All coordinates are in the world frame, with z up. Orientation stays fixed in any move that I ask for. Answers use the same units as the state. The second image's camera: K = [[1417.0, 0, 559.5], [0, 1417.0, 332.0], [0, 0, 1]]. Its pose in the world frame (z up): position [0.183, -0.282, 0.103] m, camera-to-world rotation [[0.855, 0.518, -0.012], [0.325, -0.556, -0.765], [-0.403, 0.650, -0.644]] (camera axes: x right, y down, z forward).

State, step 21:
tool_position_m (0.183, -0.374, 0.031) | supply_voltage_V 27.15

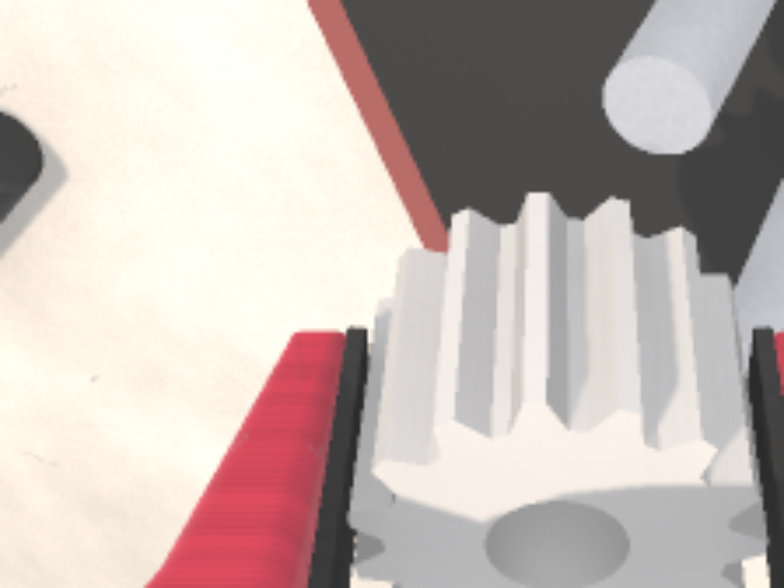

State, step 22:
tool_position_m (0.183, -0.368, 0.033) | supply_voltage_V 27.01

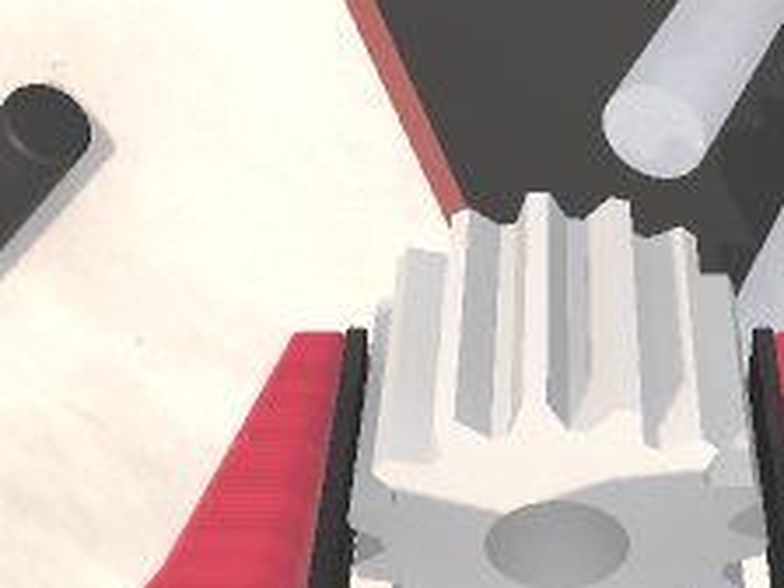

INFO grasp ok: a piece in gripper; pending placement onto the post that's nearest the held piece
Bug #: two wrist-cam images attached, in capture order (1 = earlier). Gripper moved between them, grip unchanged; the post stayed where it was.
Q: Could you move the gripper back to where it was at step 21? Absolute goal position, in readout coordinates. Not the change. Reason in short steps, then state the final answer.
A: Now at (0.183, -0.368, 0.033)
Move by (0.000, -0.006, -0.002)
x: 0.183 + 0.000 = 0.183
y: -0.368 - 0.006 = -0.374
z: 0.033 - 0.002 = 0.031
Answer: (0.183, -0.374, 0.031)

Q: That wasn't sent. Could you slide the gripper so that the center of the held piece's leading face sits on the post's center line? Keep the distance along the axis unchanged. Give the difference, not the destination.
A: (-0.002, 0.004, 0.000)

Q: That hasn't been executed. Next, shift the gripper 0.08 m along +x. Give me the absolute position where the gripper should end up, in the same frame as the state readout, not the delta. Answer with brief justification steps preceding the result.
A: Now at (0.183, -0.368, 0.033)
Move by (0.080, 0.000, 0.000)
x: 0.183 + 0.080 = 0.263
y: -0.368 + 0.000 = -0.368
z: 0.033 + 0.000 = 0.033
Answer: (0.263, -0.368, 0.033)
